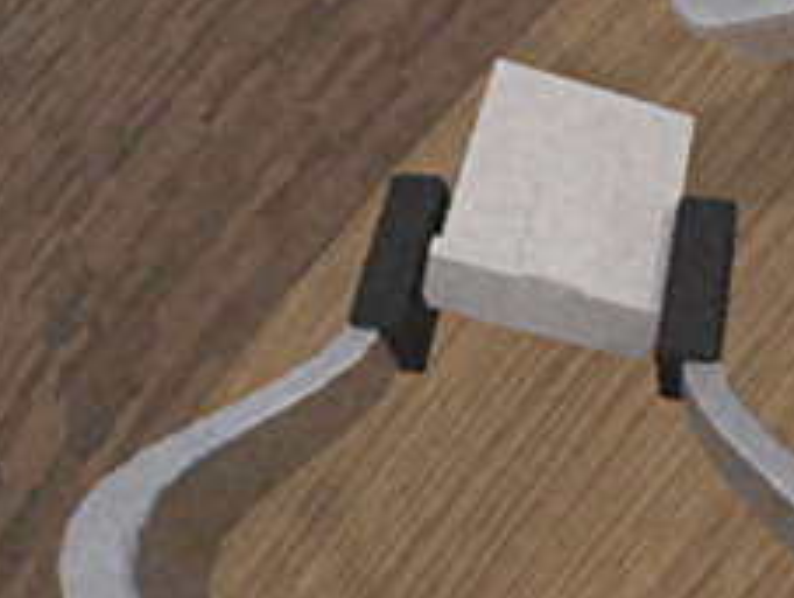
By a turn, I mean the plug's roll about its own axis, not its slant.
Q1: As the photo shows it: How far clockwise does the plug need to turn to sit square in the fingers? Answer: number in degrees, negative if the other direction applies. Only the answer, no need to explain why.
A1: -19
